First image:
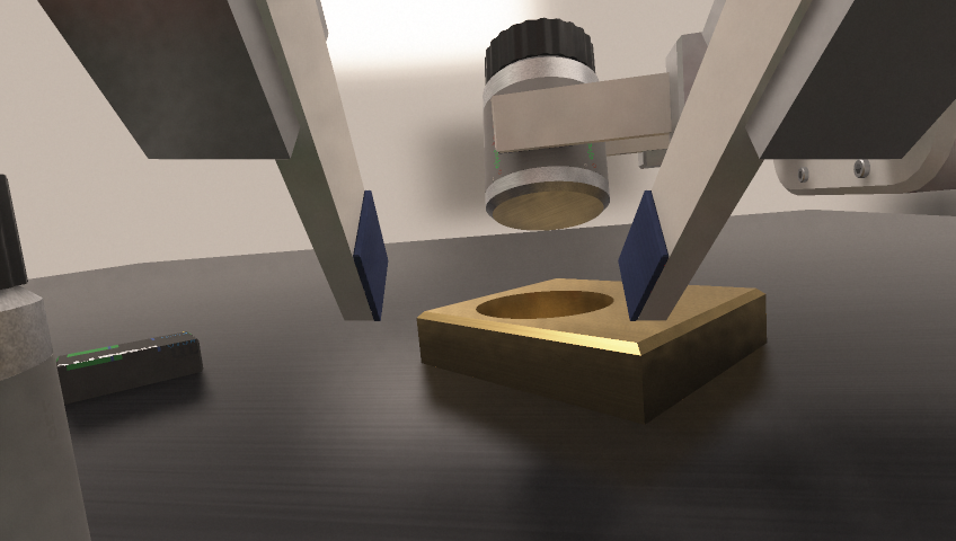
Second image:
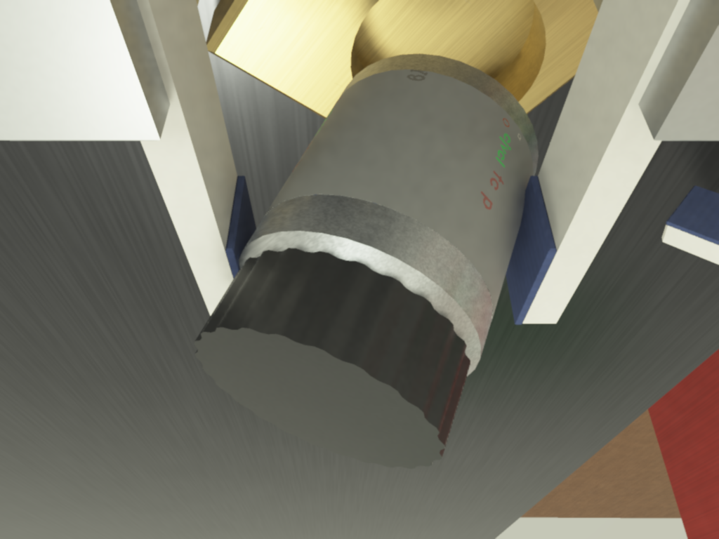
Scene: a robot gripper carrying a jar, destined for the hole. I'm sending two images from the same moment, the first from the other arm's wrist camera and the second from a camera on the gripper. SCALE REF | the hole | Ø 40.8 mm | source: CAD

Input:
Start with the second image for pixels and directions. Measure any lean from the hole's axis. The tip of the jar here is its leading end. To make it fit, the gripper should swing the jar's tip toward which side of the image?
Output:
Left
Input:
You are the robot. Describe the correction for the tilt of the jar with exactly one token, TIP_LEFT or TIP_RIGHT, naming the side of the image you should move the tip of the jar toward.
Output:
TIP_LEFT
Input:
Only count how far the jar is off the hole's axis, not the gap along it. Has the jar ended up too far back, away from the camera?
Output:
No
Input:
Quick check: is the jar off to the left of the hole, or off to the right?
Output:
It's off to the left.
